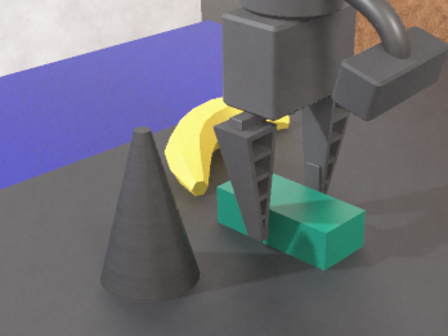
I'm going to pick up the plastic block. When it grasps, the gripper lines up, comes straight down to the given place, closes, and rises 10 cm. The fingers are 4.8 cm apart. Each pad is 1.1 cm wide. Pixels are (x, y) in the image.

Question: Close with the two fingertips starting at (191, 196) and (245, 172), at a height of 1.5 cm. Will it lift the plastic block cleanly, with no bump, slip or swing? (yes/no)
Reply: no
